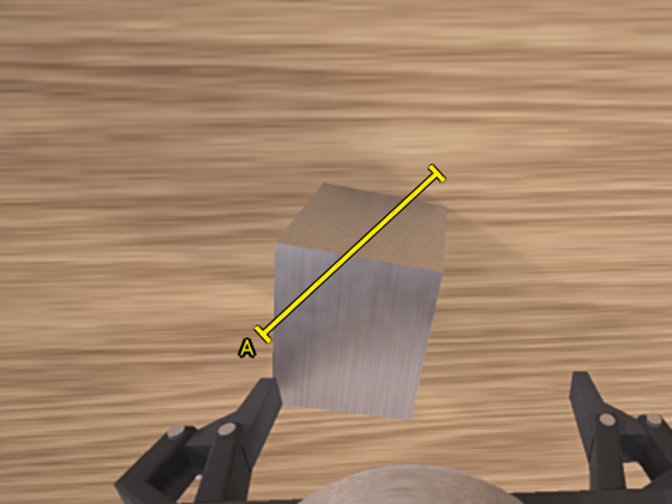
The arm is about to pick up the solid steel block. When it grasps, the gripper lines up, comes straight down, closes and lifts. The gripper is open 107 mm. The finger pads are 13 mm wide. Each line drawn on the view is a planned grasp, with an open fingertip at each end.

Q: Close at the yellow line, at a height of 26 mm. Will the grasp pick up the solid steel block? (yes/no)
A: no
